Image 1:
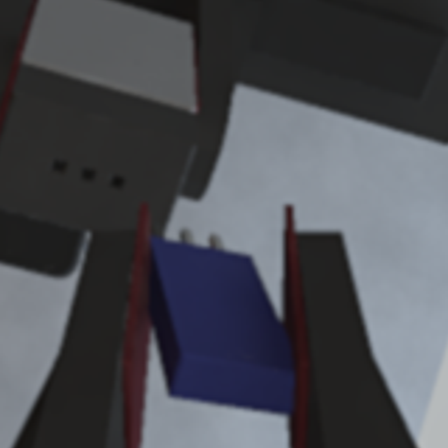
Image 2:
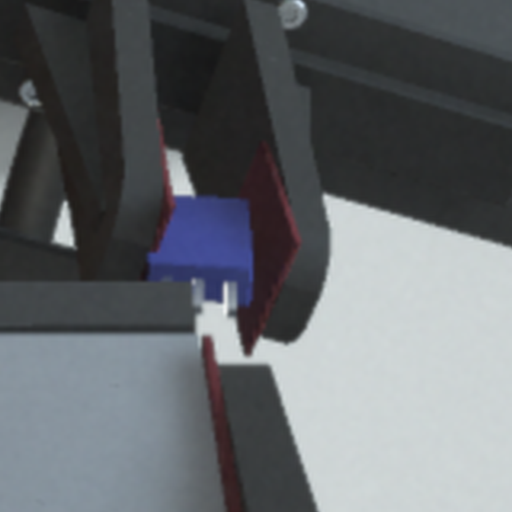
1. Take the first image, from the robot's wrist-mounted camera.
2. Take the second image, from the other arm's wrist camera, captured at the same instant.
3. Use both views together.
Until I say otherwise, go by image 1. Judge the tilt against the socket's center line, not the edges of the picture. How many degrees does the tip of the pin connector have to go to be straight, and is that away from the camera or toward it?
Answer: 6°, toward the camera
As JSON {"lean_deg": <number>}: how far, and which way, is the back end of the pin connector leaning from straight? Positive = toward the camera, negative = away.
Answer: {"lean_deg": 6}
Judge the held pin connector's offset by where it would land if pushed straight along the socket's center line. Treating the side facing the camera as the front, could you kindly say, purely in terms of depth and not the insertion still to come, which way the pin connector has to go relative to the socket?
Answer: Toward the front
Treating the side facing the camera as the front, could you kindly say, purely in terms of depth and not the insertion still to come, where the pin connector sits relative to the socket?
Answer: Behind it
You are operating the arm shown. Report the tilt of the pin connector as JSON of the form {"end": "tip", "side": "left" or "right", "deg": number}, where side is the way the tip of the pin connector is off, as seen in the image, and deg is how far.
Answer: {"end": "tip", "side": "left", "deg": 7}
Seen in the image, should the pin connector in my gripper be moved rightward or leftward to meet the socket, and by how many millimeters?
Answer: Leftward, 12 mm
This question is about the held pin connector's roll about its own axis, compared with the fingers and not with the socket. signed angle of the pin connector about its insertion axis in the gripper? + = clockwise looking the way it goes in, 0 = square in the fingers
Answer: +15°
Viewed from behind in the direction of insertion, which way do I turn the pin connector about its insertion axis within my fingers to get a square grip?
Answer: Anticlockwise
